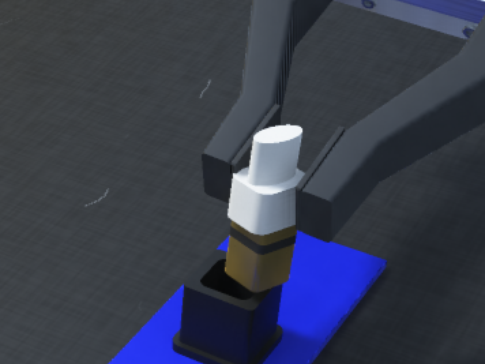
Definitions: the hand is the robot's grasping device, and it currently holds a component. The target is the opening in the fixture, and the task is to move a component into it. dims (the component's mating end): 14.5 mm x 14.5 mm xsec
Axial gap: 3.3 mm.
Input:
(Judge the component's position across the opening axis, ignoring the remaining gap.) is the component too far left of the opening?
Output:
no
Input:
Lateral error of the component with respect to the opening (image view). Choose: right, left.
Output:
Right
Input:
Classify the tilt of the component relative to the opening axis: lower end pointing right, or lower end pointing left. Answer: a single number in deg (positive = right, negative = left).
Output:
-1
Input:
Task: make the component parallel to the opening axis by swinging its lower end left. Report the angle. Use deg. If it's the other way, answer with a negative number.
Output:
-1
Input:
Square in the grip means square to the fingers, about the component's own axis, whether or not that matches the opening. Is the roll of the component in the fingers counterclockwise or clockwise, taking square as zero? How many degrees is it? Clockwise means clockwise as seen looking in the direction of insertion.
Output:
clockwise, 21°
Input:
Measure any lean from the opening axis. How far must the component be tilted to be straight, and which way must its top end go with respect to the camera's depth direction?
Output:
4 degrees, top end toward the camera
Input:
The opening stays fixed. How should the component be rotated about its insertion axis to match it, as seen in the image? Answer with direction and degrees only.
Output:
counterclockwise 23 degrees
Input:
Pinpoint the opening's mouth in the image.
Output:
[234, 278]
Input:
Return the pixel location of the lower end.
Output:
[256, 276]
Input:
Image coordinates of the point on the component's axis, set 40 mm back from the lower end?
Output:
[274, 159]
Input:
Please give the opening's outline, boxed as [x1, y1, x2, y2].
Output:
[196, 256, 271, 302]
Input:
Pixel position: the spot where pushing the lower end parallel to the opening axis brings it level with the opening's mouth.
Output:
[255, 285]
